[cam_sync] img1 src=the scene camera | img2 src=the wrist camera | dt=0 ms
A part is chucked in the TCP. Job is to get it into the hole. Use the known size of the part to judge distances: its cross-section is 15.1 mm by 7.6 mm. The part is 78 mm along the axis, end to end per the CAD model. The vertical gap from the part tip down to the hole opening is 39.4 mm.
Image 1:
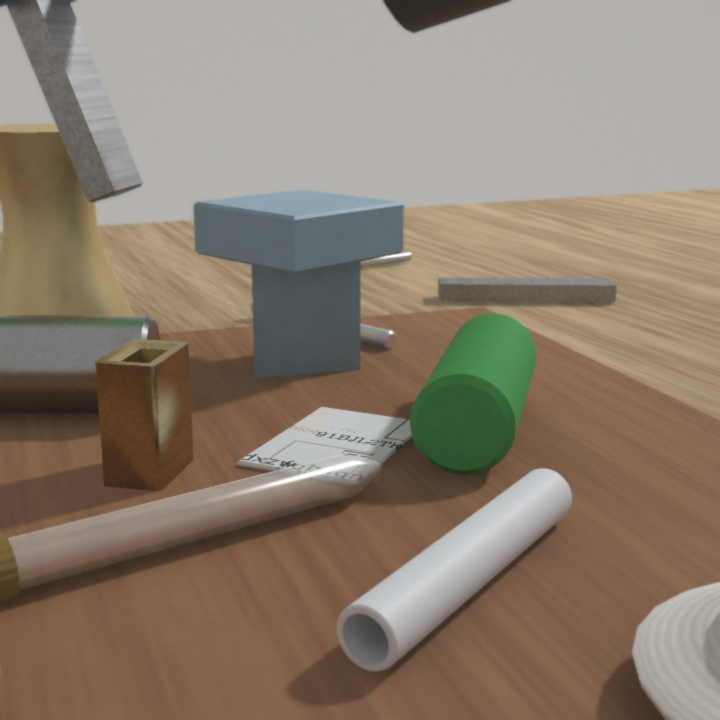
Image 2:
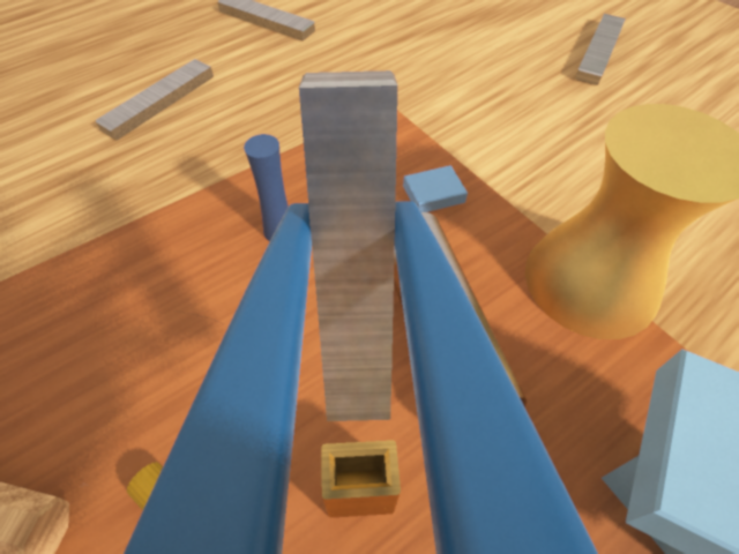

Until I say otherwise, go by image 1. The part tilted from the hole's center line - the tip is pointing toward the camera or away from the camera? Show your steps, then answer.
If it were straight, the part would be seen about 83° from end-on
It's seen about 92° from end-on
Its top leans 92 - 83 = 9° away from the camera, so its tip points toward the camera
Answer: toward
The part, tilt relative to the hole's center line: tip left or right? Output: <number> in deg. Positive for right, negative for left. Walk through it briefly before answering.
Tip at (117, 194)
30 mm back along its center line: (67, 74)
If it were straight, that would be at (109, 65)
The difference has a component of 42.3 px left
At about 4.37 px/mm, that's 42.3 / 4.37 = 9.7 mm
Its top leans asin(9.7 / 30) = 19° that way, so its tip points right
Answer: 19
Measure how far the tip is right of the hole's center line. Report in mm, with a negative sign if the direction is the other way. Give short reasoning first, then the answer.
Tip at (117, 194), hole at (143, 352)
Gap along the axis ≈ 39.4 mm
Pushed straight in, it lands at (126, 351)
Its miss has a component of 16.4 px left
Scale that way ≈ 4.05 px/mm
Offset = 16.4 / 4.05 = 4.0 mm
Answer: -4.0
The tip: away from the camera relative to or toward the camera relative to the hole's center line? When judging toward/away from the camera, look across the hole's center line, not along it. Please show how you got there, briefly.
Image 1: tip at (117, 194), hole at (143, 352)
Image 2: tip at (358, 409), hole at (360, 468)
Let g be the gap along the axis, d the offset away from image 1's camera, and s the offset to the right in image 1
s ≈ -4.0 mm
In image 1 it looks 38.5 mm out along the axis: 0.97 g + 0.26 d = 38.5
In image 2 it looks -0.4 mm across the axis (right is positive): 0.88 d + 0.47 s = -0.4
Solving: g = 39.2 mm, d = 1.7 mm
Answer: away
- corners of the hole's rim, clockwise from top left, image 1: (114, 359), (140, 343), (170, 345), (145, 361)
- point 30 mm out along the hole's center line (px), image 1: (136, 233)
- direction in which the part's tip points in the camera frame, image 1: [0.34, 0.92, 0.19]
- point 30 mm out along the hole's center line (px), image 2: (360, 439)
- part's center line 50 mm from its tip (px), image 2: (353, 232)
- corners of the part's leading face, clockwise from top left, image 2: (330, 400), (385, 398), (387, 419), (329, 421)
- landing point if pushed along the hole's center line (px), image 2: (358, 453)
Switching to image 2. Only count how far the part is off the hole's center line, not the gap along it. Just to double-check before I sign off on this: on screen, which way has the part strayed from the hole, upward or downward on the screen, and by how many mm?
Upward, 4.4 mm
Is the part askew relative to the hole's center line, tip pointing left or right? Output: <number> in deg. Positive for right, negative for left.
1
